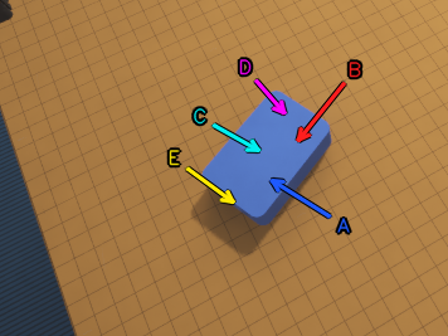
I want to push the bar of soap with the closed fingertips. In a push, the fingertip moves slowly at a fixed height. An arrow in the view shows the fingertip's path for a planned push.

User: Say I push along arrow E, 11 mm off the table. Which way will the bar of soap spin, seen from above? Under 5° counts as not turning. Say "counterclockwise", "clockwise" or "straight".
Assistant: counterclockwise
